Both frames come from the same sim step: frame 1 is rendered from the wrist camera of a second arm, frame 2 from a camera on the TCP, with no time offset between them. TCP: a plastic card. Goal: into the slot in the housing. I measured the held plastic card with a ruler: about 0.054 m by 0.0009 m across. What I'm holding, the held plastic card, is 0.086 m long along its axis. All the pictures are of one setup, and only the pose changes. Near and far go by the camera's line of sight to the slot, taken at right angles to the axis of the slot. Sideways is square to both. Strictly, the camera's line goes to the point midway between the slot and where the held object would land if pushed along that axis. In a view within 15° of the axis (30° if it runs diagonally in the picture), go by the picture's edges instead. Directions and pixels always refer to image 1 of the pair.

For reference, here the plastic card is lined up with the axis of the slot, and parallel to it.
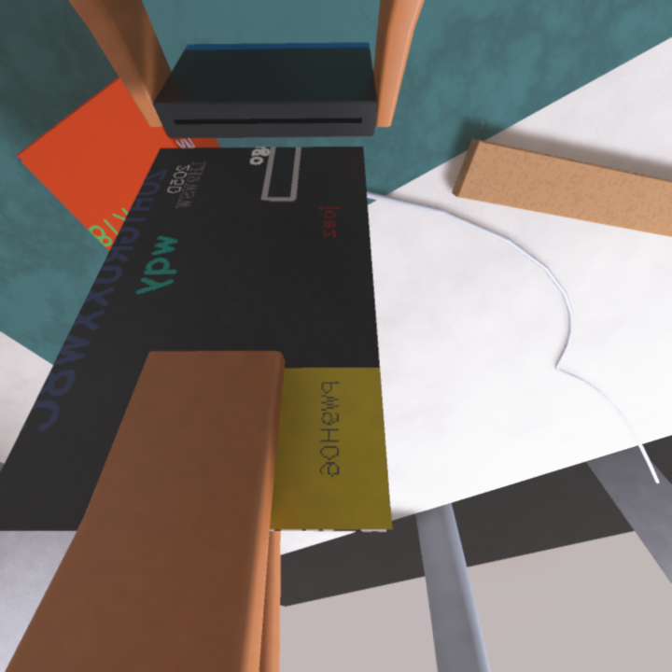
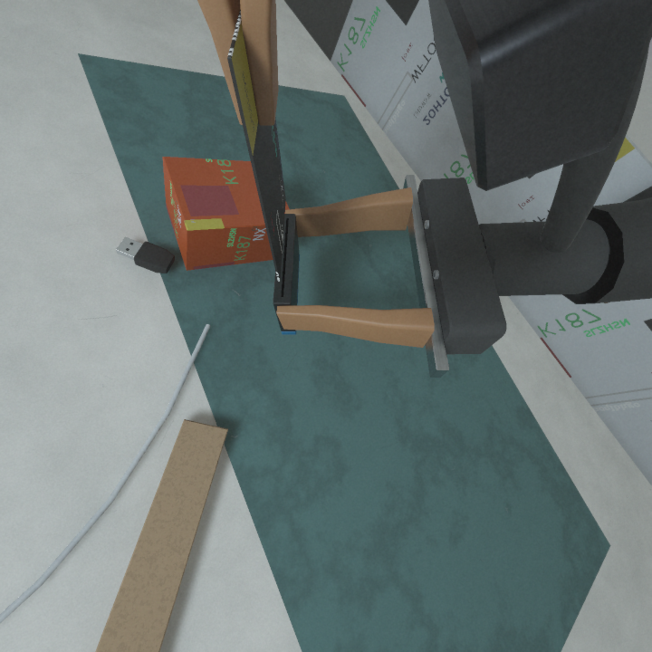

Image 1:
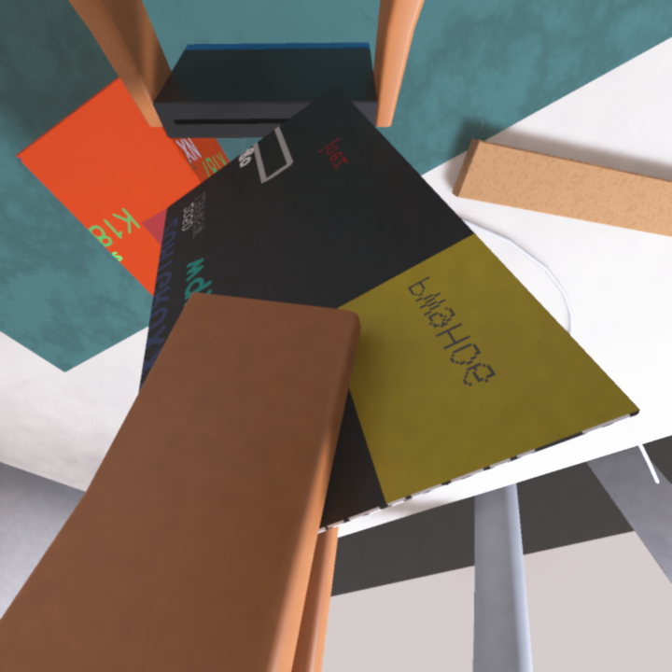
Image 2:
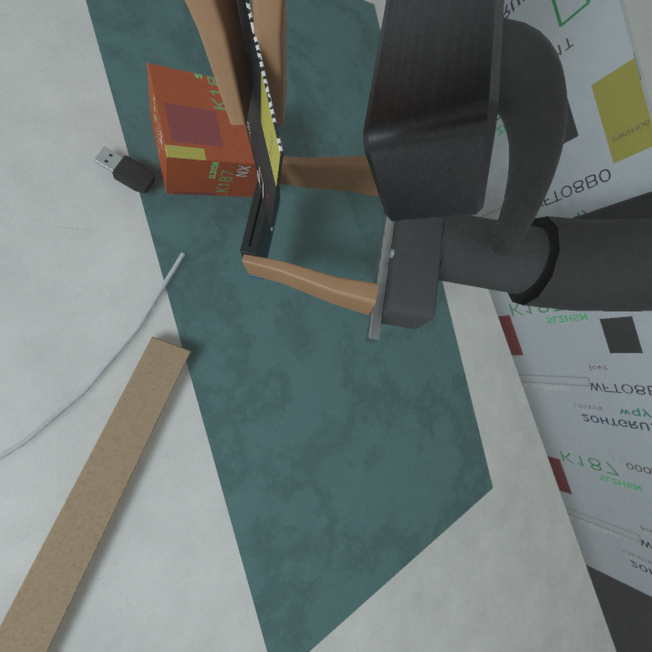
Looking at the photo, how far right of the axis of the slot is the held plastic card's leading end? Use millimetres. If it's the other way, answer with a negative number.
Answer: -4

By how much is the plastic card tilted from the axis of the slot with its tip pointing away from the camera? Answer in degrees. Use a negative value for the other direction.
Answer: +14

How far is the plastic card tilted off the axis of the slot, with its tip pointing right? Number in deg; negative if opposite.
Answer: -10

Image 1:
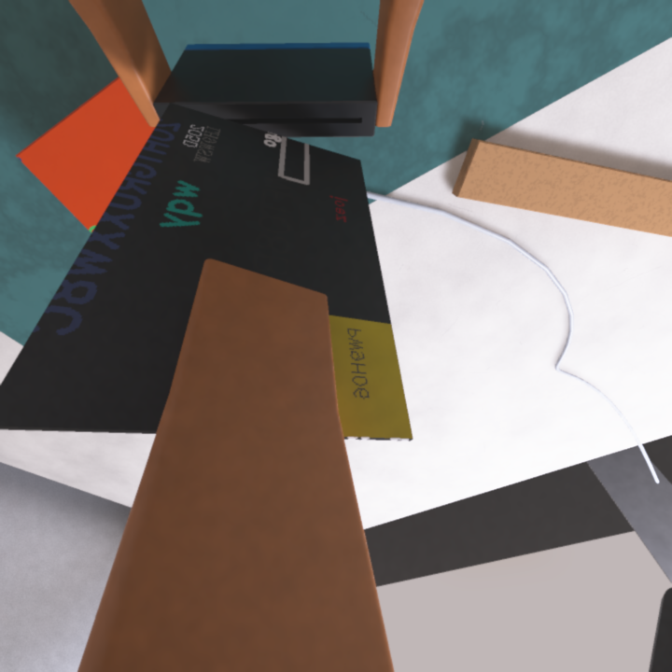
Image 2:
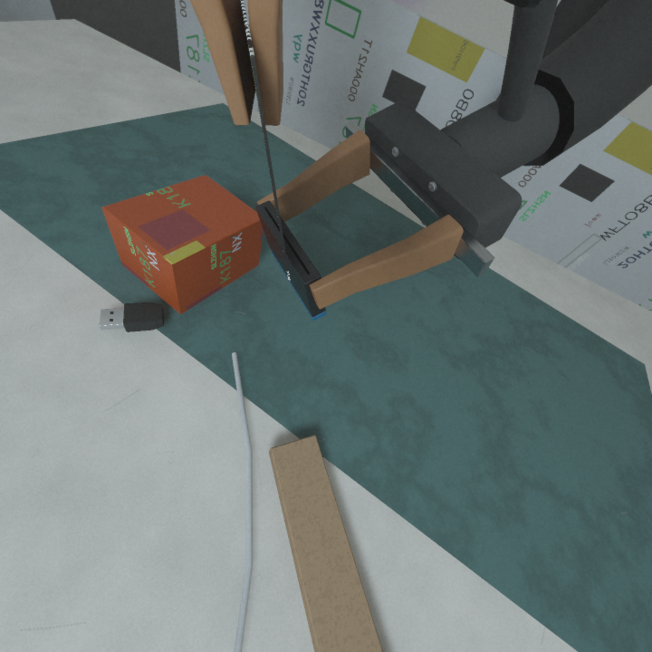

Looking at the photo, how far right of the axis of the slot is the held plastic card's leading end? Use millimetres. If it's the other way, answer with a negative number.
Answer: +2

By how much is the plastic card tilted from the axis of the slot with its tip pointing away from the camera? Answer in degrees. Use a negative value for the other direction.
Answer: +5

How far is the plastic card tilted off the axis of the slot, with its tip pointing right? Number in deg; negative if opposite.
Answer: -1

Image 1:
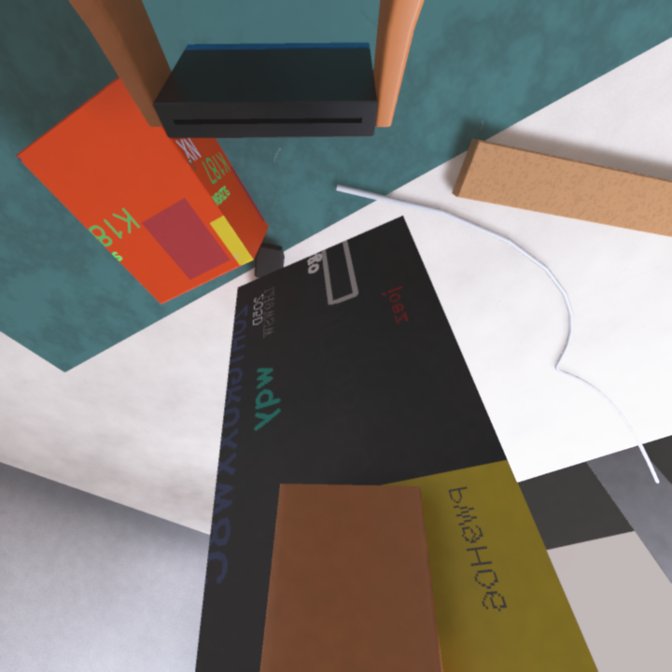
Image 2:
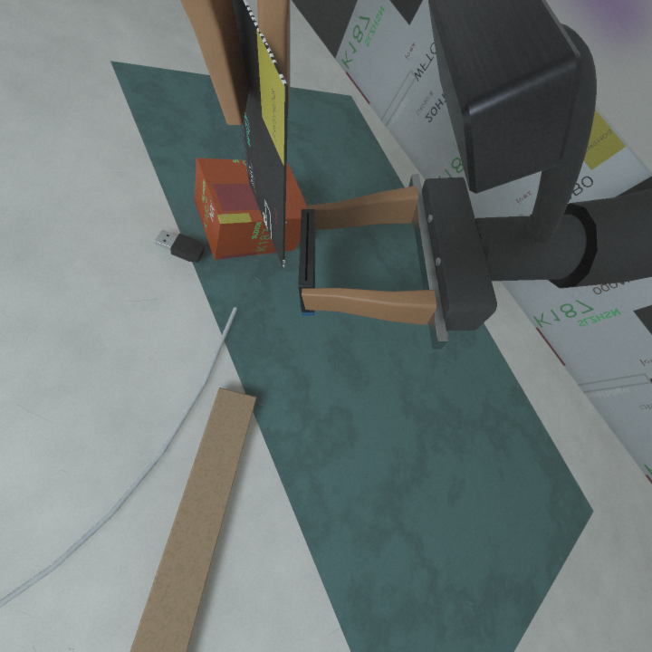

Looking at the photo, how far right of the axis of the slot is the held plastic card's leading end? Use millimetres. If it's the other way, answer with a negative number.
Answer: +18

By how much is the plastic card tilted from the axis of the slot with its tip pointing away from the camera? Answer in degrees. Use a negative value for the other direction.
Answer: +8

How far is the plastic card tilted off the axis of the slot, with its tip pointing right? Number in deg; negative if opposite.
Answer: -5
